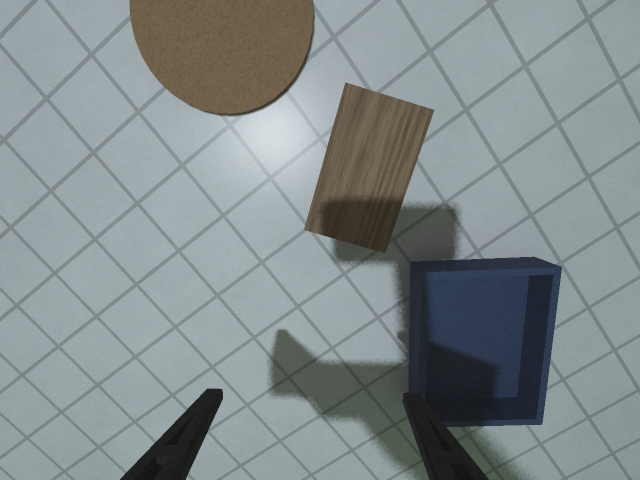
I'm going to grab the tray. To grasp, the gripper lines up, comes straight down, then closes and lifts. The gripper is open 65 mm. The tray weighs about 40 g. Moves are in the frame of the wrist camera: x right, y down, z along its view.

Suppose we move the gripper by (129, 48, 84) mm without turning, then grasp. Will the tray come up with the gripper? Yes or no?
No
